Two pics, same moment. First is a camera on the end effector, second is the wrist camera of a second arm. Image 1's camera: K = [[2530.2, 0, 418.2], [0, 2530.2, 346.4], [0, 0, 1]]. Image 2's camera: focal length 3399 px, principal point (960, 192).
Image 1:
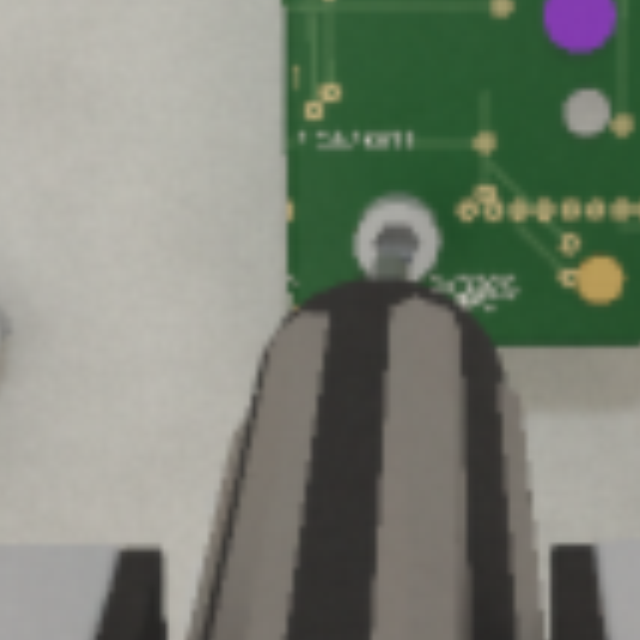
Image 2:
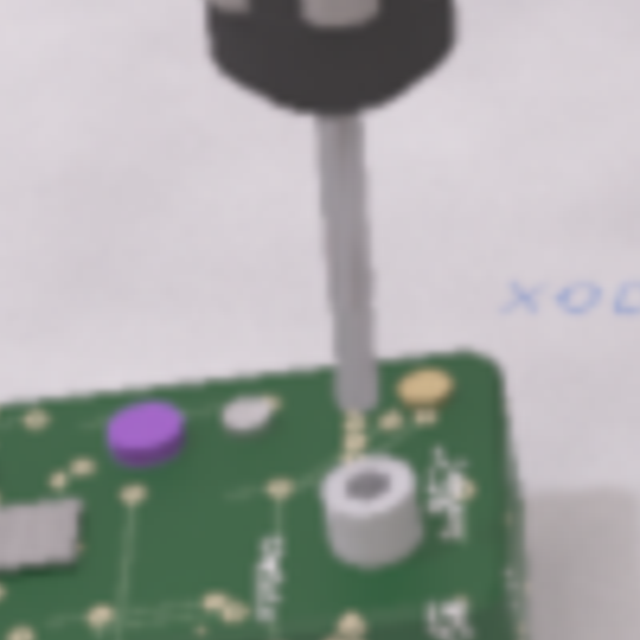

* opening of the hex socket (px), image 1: (396, 244)
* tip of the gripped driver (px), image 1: (389, 270)
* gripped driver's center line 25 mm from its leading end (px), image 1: (383, 363)
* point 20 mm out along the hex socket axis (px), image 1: (393, 290)
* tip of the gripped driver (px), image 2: (358, 401)
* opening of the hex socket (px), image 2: (367, 485)
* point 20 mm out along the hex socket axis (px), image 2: (330, 282)
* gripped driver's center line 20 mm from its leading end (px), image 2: (343, 188)
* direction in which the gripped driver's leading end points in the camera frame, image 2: [-0.04, 0.83, 0.55]
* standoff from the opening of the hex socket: 9 mm
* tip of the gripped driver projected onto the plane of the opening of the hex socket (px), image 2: (374, 489)
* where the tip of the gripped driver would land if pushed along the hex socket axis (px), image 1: (390, 250)

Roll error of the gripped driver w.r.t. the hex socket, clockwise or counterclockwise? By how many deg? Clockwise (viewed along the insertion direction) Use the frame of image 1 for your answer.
Can't tell exactly from this view: probably between 22° clockwise and 13° counterclockwise. I'd look again from closer, or from another side.

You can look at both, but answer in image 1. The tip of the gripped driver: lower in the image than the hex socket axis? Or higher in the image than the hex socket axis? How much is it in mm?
lower, 1 mm

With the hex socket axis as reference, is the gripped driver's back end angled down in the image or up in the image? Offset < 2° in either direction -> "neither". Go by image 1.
down

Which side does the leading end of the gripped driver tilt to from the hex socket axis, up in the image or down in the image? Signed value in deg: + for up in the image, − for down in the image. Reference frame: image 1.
+5
